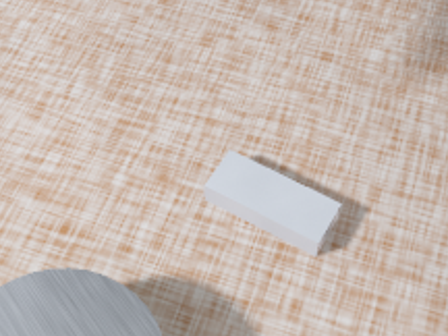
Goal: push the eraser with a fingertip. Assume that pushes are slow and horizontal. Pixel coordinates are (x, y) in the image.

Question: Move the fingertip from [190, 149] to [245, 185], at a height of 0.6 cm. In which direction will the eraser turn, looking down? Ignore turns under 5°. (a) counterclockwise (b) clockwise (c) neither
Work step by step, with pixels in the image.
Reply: In the image, it goes mostly right.
The center of mass is at [271, 201].
The push's line passes through the center of mass.
Pushing right, through the center of mass, slides it with almost no turn.
Answer: c
